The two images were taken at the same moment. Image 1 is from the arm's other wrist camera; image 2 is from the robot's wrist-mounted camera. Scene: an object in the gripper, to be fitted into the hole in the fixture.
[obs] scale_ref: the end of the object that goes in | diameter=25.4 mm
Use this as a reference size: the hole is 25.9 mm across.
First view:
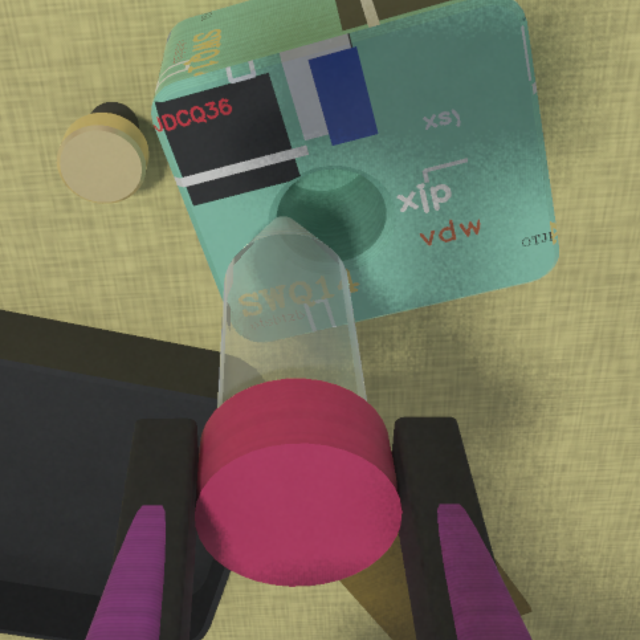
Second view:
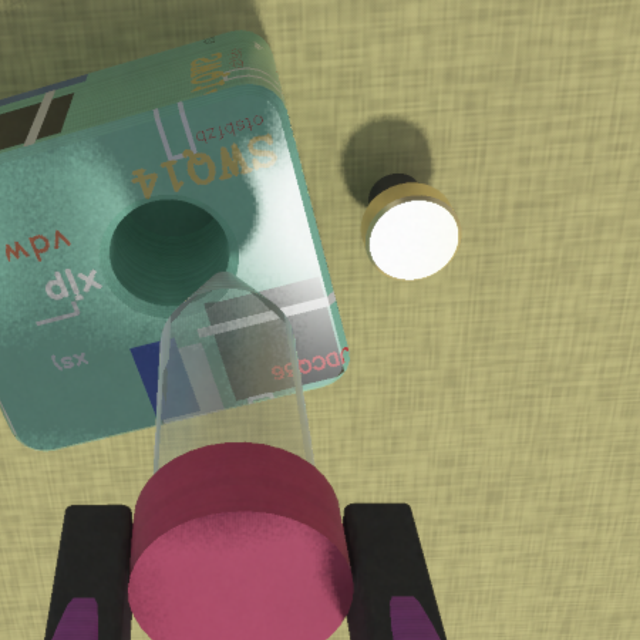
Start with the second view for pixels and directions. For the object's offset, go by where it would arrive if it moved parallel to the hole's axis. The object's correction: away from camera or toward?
Toward the camera.
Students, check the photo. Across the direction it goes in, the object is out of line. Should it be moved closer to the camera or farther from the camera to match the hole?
Closer
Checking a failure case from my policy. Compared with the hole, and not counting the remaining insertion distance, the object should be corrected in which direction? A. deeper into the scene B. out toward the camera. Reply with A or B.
B
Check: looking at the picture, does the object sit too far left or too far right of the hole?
Too far right
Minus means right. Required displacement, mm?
11.6 mm
